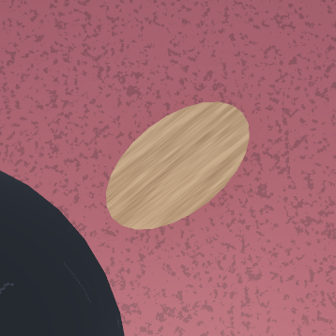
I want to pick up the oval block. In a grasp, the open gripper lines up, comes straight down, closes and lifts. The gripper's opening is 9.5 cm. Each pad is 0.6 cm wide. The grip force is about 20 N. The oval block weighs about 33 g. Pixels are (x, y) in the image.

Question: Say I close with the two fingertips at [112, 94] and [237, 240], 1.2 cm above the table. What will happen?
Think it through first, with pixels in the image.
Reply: Way in: clear.
The fingers overlap it by 0.7 cm from their tips.
Width at the pads: 4.4 cm
Once gripped, the pads press on it head-on.
Weight: about 33 g
Center of mass: [179, 166], 0.2 cm horizontally from the middle of where it's gripped
The pads can hold that.
Answer: It's held firmly, and lifts cleanly.
